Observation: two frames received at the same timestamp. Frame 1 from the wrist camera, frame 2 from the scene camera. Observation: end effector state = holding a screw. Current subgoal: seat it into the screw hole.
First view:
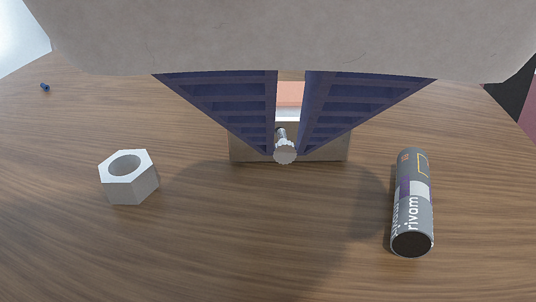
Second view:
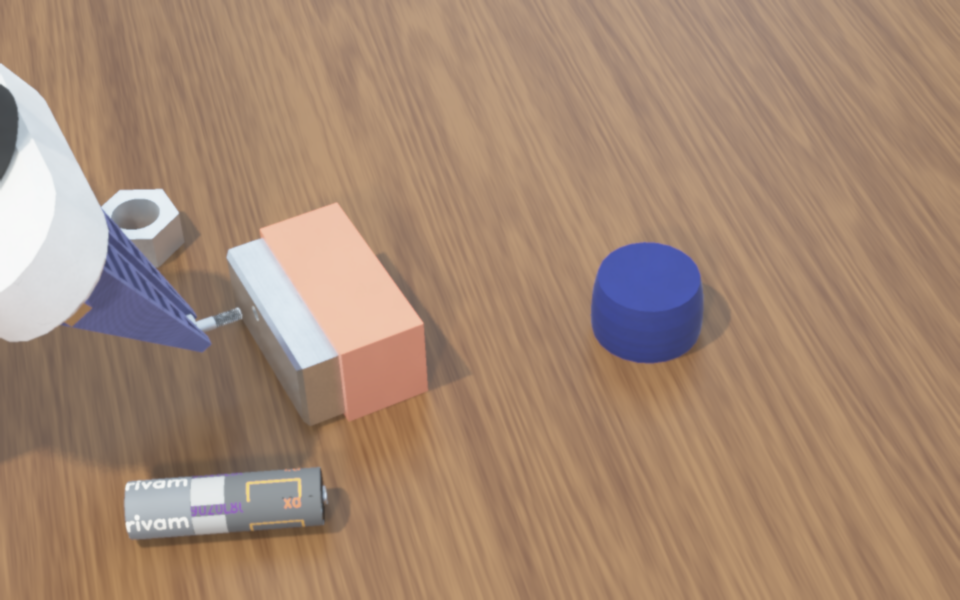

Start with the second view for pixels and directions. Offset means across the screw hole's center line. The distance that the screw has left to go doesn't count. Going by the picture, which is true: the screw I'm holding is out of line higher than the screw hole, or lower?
higher

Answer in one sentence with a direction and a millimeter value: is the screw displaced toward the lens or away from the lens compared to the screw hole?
It is displaced 3.1 mm toward the lens.

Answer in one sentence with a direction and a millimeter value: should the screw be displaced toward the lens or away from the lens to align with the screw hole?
It should be displaced 3.1 mm away from the lens.
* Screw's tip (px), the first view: [281, 131]
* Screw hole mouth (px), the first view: [279, 131]
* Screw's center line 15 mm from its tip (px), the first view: [283, 146]
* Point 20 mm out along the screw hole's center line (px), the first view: [281, 151]
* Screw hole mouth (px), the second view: [255, 313]
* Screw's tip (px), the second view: [239, 313]
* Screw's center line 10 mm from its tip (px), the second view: [215, 321]
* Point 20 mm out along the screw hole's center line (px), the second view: [207, 330]
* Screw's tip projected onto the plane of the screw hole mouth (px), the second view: [255, 307]
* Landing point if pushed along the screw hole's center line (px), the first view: [280, 126]
